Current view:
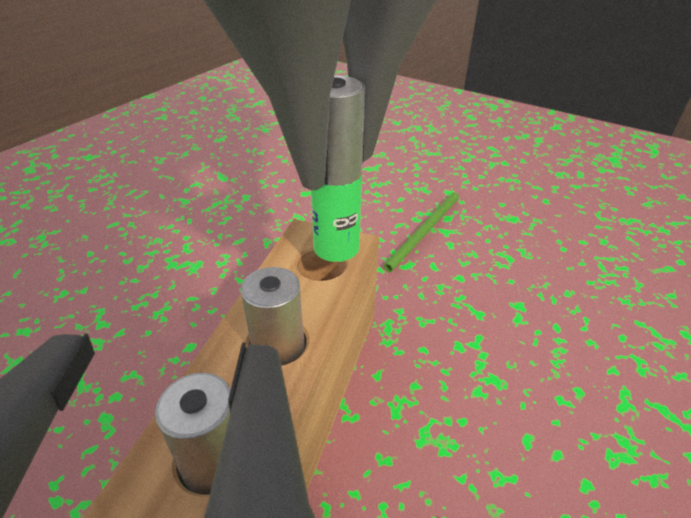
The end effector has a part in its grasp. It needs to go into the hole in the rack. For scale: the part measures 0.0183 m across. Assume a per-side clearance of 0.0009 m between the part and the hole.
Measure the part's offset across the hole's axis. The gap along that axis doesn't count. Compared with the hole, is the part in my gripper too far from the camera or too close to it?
It's too close to the camera.
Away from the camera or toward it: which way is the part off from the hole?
toward
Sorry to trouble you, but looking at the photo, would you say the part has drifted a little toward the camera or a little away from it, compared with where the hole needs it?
toward
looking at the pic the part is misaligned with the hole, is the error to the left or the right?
to the right
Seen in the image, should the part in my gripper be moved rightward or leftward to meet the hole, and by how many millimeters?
Leftward, 6.2 mm
